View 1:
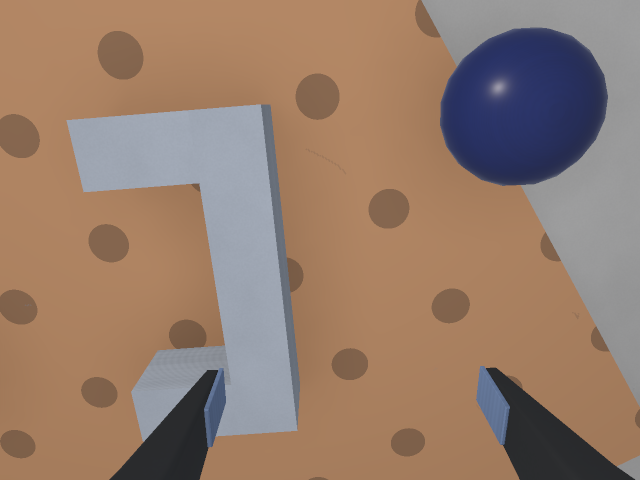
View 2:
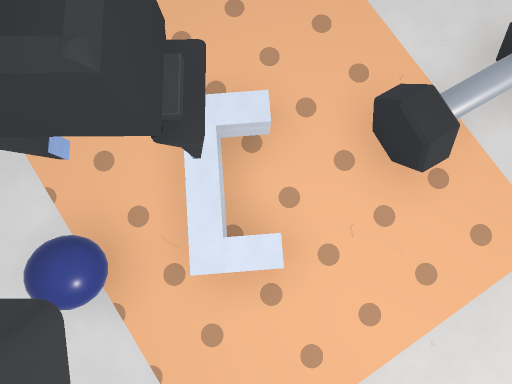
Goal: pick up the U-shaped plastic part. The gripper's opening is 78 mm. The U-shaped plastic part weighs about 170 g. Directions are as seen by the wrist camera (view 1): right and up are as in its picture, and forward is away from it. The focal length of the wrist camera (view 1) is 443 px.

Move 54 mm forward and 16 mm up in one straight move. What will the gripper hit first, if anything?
The U-shaped plastic part

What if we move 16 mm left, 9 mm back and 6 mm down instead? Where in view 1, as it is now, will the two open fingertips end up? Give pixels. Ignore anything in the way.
[161, 415] and [432, 413]

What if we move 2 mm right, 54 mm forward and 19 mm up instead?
[255, 299] and [437, 297]

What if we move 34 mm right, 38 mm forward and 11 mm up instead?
[331, 324] and [528, 323]

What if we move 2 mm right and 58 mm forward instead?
[257, 342] and [435, 341]

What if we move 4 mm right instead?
[239, 384] and [491, 382]

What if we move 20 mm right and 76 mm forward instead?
[300, 332] and [463, 331]
